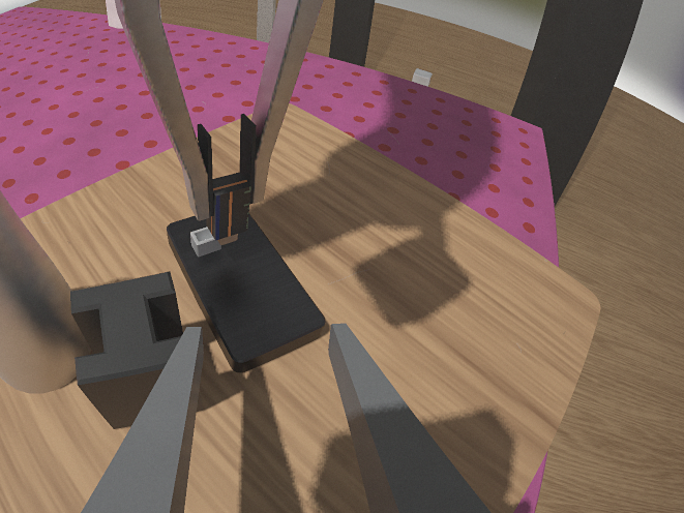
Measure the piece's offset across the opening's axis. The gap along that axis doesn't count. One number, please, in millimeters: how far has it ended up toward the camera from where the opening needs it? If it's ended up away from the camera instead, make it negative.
+7.6 mm
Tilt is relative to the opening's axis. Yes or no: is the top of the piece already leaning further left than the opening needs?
no
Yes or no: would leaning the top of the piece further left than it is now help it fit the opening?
yes
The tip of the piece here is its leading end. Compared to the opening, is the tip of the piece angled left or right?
Left.
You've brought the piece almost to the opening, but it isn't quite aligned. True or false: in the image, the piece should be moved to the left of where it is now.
True
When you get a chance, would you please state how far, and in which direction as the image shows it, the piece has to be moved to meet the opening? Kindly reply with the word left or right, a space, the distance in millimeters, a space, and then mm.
left 9.2 mm
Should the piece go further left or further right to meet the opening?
left
